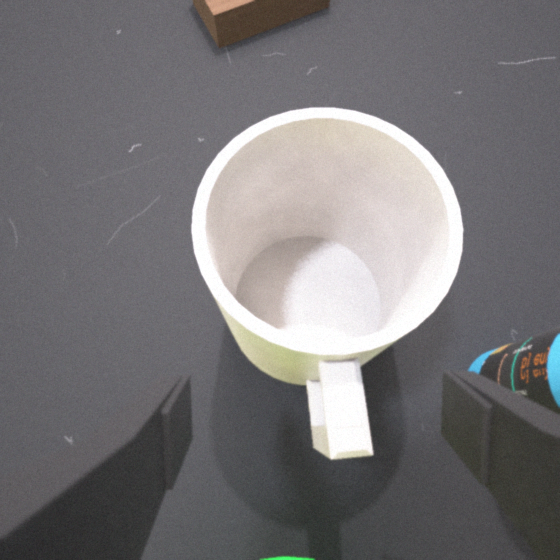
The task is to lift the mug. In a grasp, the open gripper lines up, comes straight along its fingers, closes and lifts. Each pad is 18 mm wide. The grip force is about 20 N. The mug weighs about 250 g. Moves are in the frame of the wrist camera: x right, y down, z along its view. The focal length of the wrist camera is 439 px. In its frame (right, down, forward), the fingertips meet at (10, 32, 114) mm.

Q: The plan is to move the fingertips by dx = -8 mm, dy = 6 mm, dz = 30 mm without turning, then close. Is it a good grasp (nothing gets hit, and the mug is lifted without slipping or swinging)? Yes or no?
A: Yes
